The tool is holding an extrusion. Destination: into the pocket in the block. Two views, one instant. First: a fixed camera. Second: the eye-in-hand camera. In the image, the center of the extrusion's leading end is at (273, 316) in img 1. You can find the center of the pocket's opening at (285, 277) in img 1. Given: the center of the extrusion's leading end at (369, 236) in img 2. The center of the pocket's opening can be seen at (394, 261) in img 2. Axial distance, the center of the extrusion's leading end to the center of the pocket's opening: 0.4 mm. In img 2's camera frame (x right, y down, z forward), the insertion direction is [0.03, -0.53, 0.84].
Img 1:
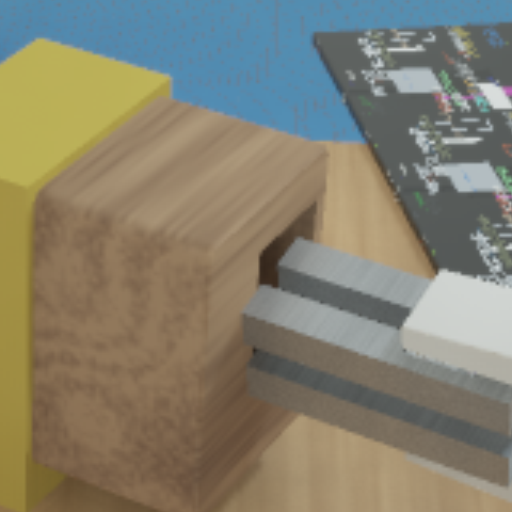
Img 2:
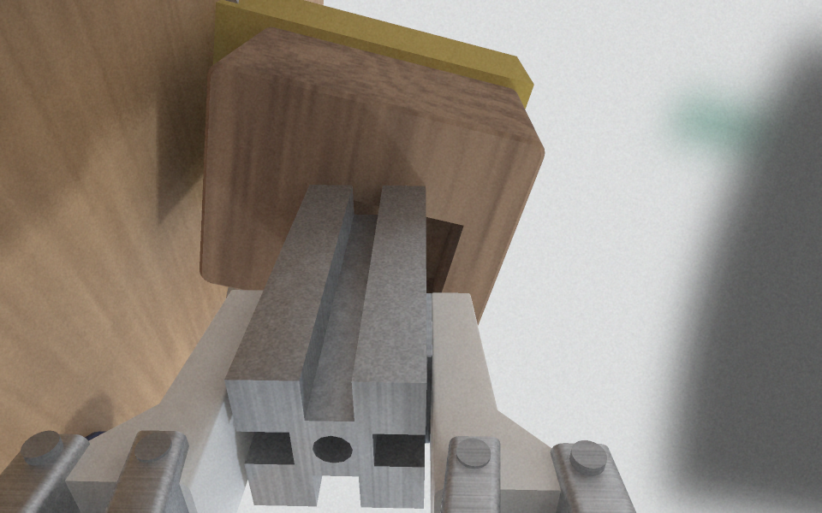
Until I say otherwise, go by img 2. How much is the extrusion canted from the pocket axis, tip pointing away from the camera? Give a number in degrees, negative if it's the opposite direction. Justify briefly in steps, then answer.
If it were straight, the extrusion would be seen about 30° from end-on
It's seen about 29° from end-on
Its rear end leans 30 - 29 = 1° towards the camera, so its tip points away from the camera
So: +1
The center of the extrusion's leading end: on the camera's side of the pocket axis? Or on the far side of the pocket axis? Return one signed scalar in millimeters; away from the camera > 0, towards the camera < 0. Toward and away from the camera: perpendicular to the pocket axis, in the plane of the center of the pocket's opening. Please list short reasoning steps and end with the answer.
Img 2: tip at (369, 236), pocket at (394, 261)
Img 1: tip at (273, 316), pocket at (285, 277)
Let g be the gap along the axis, d the offset away from img 2's camera, and s the offset to the right in img 2
s ≈ -7.6 mm
In img 2 it looks -6.1 mm out along the axis: 0.53 g + 0.85 d + 0.04 s = -6.1
In img 1 it looks 0.2 mm out along the axis: 0.93 g + 0.28 d - 0.23 s = 0.2
Solving: g = 0.5 mm, d = -7.1 mm
So: -7.1
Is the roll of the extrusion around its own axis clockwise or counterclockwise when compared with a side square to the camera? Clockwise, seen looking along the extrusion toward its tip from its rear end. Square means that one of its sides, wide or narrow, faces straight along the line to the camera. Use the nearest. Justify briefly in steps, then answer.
Across its tip, its midline runs from (314, 235) to (424, 236)
Square to the camera, that would run from (314, 226) to (423, 245)
So it's rolled about 11° counterclockwise
So: counterclockwise
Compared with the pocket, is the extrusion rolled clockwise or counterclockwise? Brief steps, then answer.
Across its tip, its midline runs from (314, 235) to (424, 236)
Matched to the pocket, that would run from (315, 224) to (423, 248)
So it's rolled about 13° counterclockwise
So: counterclockwise
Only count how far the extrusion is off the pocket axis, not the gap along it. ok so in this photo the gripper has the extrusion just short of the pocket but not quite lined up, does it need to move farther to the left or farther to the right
farther to the right
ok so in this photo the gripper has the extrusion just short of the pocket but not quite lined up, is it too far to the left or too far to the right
too far to the left
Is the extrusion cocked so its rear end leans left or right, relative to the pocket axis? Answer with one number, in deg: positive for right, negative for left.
0
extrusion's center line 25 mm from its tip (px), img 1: (360, 346)
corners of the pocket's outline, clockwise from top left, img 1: (260, 252), (317, 198), (308, 301), (252, 357)
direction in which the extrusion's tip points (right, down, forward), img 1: [-0.86, -0.30, 0.41]
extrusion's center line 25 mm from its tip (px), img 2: (360, 287)
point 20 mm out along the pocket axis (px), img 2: (389, 303)
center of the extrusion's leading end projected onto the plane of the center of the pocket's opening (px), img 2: (369, 235)
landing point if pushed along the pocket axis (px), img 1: (271, 316)
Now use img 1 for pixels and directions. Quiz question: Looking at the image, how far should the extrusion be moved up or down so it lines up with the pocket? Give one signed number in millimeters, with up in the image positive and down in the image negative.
+10.4 mm
